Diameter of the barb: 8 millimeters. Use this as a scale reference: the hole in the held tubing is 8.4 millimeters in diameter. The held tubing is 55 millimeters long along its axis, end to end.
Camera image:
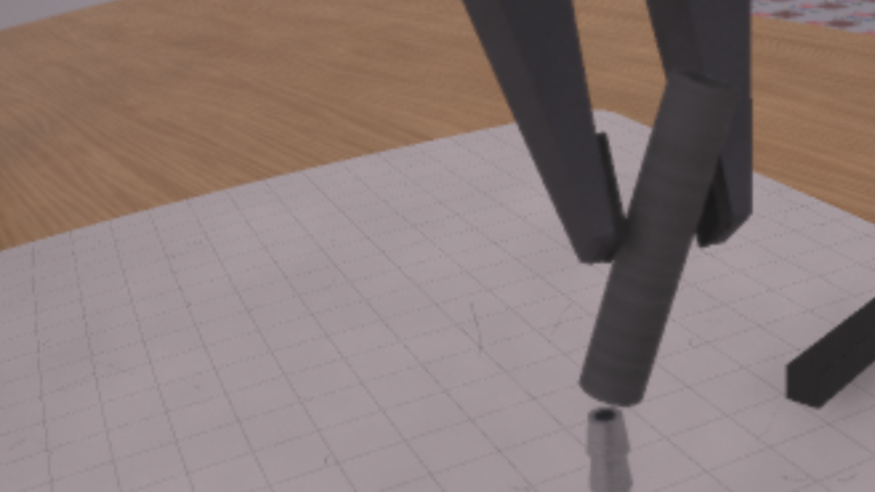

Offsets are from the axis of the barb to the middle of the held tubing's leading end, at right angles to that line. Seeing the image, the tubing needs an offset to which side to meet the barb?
The left
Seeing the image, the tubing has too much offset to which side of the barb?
The right
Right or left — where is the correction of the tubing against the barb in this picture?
Left
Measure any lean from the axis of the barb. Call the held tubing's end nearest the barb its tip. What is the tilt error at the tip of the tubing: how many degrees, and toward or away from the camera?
3° toward the camera
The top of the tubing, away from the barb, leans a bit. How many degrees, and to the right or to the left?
19° to the right
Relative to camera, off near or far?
Near
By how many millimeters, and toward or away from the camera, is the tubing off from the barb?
3.1 mm toward the camera.
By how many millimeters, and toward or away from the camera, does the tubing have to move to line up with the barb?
3.1 mm away from the camera.
